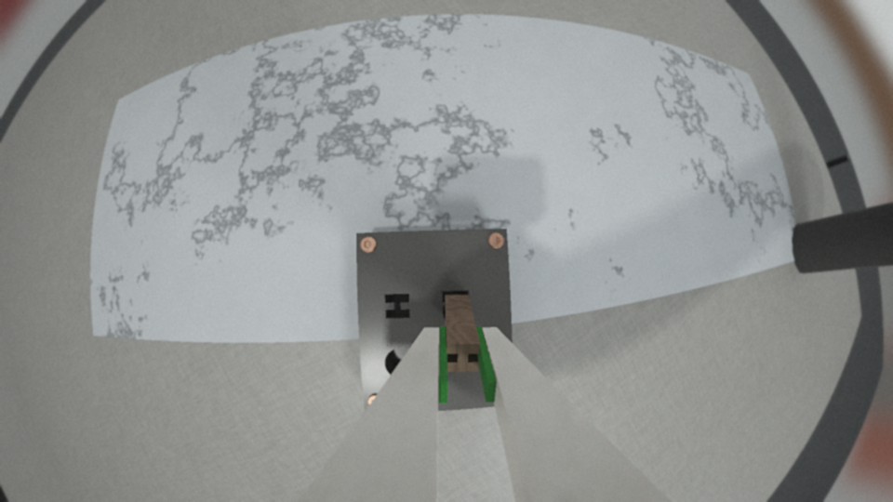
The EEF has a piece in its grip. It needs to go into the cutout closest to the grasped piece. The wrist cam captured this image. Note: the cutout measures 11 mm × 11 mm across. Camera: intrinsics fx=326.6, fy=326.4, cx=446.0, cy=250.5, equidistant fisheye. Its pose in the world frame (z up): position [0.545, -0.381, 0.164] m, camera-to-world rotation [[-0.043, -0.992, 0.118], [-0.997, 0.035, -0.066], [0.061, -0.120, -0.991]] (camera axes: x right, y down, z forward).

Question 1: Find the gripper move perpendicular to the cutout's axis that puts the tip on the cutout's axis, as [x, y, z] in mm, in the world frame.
[0.7, 0.0, 0.0]
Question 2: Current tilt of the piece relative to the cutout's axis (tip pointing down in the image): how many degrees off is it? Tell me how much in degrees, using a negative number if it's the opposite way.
-18.5
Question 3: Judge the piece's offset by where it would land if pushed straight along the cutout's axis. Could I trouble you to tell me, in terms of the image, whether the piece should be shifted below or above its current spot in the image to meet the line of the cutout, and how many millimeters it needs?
Above, 0.7 mm
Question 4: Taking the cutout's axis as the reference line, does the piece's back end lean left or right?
Left
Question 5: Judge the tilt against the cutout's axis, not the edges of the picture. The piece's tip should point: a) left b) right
a
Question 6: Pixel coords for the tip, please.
(456, 305)
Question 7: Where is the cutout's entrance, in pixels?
(456, 304)
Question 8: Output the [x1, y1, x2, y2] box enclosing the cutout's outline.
[442, 290, 469, 317]
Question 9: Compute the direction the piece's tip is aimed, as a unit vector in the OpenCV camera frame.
[-0.01, -0.20, 0.98]
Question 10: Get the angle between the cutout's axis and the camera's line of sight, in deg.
5.7°
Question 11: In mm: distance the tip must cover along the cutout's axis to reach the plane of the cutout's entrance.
Hard to tell from nearly end-on: about 0 to 9 mm. A side view would settle it.
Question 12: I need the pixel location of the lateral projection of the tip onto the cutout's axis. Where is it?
(456, 304)
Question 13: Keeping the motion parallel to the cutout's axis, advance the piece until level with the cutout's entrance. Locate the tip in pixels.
(456, 305)
